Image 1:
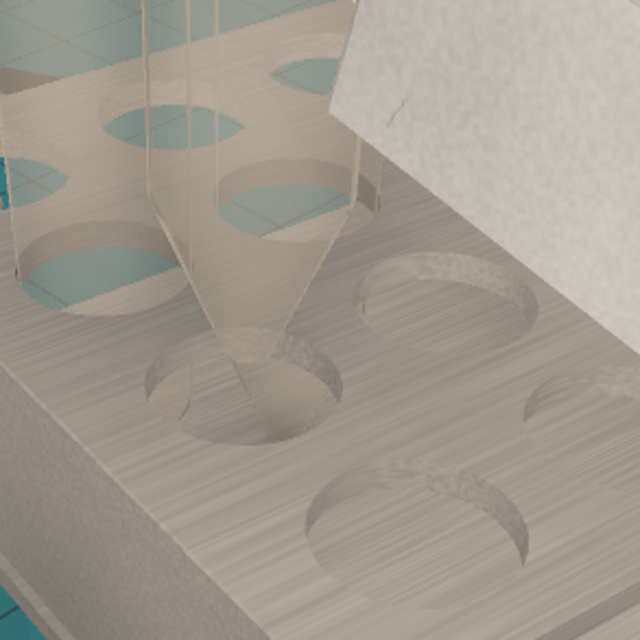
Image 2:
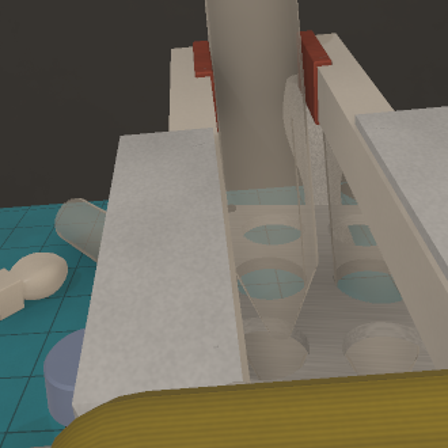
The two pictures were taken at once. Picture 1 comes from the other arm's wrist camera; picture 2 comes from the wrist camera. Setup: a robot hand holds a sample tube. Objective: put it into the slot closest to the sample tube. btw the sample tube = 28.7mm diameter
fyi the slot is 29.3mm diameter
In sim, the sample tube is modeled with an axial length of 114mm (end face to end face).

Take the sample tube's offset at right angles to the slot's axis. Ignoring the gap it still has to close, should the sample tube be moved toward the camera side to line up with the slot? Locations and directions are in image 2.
Yes
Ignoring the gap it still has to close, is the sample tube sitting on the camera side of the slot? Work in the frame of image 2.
No
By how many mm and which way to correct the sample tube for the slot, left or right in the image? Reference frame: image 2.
5.9 mm left
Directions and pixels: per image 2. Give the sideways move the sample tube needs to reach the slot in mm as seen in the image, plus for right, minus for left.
-5.9 mm
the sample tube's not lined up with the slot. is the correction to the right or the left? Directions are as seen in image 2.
to the left
